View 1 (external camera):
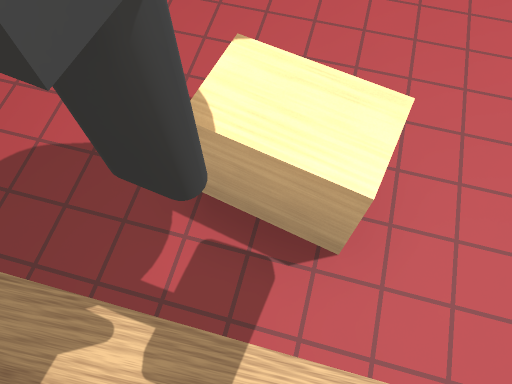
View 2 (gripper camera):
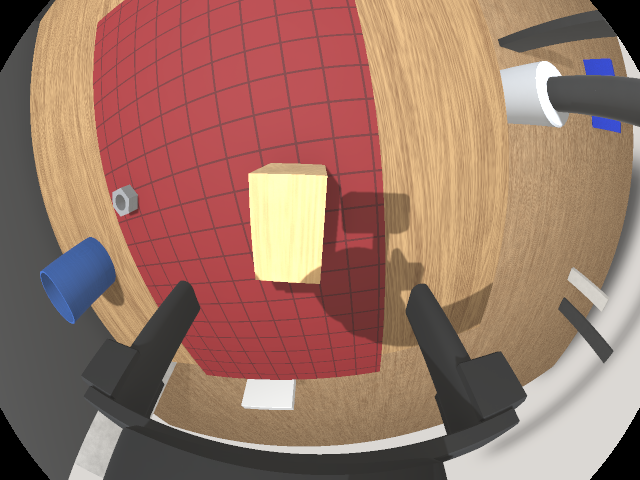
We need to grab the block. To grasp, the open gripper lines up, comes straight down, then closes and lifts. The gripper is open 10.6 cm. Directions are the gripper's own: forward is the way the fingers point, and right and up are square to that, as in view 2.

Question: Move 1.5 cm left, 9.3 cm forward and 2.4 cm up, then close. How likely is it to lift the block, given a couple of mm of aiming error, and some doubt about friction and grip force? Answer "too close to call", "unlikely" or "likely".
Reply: likely

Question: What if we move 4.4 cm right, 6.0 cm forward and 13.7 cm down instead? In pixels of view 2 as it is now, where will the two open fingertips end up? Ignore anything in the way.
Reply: (301, 361) and (398, 357)

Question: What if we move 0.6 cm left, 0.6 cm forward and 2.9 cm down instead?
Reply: (206, 326) and (384, 332)
